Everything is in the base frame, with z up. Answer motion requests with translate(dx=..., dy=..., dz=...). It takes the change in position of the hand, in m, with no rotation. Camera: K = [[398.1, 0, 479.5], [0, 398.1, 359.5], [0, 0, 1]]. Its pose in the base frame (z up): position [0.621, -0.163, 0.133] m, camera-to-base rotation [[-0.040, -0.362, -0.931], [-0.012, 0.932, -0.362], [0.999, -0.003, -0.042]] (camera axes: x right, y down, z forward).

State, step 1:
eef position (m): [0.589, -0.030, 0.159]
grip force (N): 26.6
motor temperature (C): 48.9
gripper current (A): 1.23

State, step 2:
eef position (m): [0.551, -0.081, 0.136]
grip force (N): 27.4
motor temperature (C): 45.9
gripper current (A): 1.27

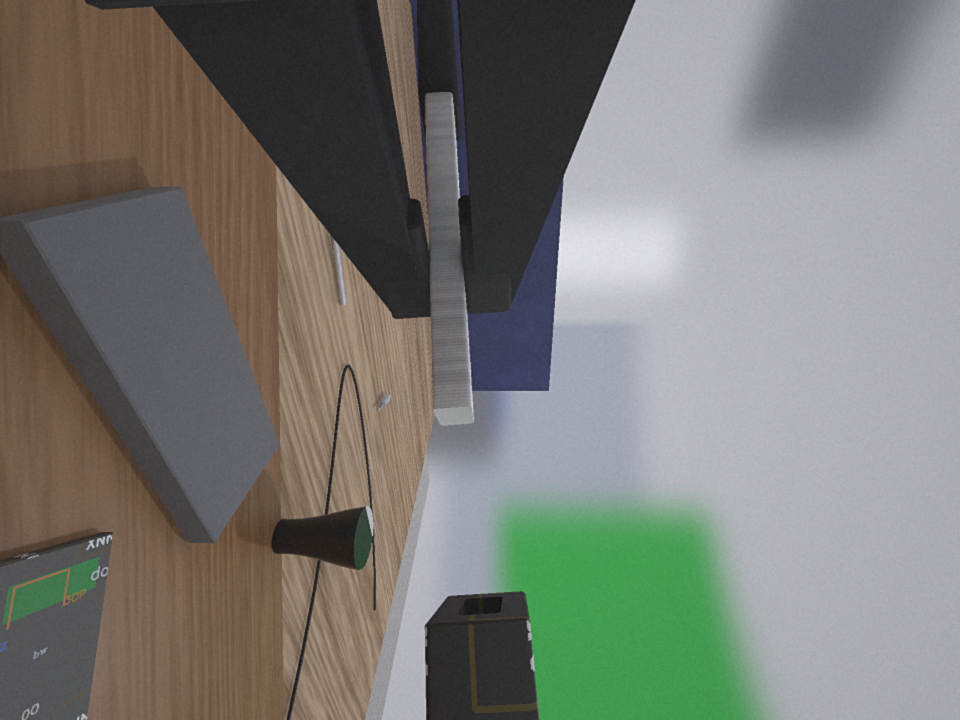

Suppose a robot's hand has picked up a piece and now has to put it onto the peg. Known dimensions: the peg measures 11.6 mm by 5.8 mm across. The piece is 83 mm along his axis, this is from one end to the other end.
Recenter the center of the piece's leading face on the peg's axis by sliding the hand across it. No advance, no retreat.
translate(dx=0.006, dy=0.000, dz=-0.002)

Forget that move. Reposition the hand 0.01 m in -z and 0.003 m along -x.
translate(dx=-0.003, dy=0.000, dz=-0.010)
